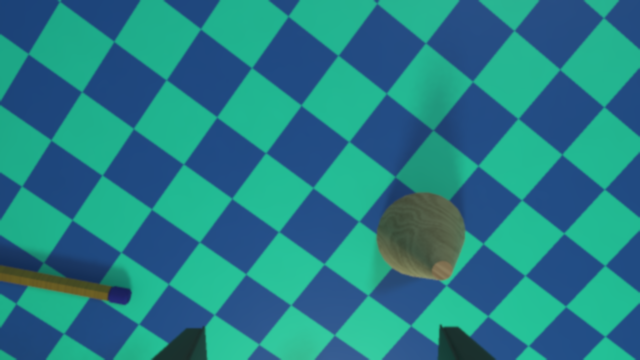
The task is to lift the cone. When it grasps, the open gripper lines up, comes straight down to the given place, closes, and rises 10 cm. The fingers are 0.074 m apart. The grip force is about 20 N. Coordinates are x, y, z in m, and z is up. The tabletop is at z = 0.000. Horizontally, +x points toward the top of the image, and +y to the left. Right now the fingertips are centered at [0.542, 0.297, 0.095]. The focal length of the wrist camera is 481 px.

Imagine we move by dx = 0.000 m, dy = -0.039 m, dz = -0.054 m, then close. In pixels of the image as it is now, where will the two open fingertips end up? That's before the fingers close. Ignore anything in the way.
[325, 274] and [498, 273]

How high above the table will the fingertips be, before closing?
0.041 m

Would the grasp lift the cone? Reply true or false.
true
